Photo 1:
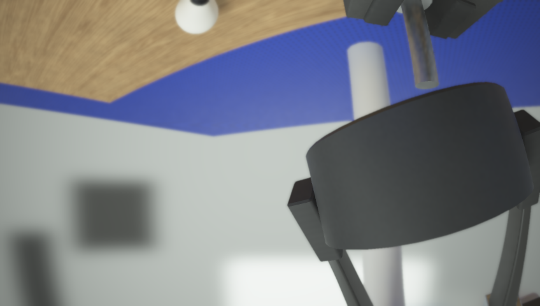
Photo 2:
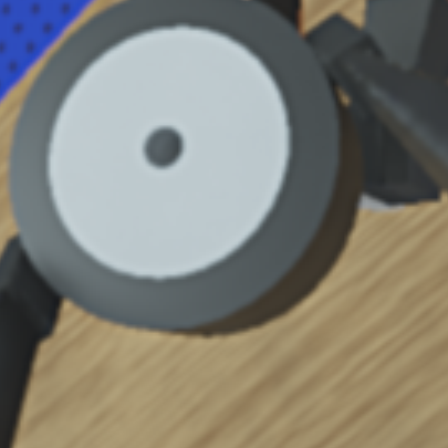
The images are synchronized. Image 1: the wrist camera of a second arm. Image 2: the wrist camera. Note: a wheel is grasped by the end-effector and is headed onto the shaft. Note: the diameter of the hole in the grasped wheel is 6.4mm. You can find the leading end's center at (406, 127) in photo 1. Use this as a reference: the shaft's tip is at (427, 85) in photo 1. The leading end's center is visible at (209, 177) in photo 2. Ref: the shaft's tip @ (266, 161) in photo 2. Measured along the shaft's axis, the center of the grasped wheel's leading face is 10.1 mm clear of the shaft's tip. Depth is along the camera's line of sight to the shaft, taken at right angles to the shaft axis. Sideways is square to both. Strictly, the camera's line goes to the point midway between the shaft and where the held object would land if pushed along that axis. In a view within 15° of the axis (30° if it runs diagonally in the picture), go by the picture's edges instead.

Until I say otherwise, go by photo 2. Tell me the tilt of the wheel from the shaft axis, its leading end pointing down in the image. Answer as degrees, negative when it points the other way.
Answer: 10
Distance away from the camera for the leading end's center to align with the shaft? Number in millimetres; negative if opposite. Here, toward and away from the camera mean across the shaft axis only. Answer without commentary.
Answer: -5
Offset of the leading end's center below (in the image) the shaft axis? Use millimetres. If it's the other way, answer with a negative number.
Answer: 4
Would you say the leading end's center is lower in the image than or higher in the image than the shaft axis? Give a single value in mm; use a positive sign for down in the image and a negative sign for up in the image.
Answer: 4
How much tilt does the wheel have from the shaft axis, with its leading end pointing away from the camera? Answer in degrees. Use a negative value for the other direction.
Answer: 11
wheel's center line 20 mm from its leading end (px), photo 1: (428, 209)
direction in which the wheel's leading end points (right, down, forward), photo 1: [-0.21, -0.95, 0.21]
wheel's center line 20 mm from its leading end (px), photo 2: (165, 148)
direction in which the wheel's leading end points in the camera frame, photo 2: [0.33, 0.31, 0.89]
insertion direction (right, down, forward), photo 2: [0.53, 0.15, 0.84]
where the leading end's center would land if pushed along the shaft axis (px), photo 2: (240, 181)
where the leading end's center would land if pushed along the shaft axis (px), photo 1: (403, 86)
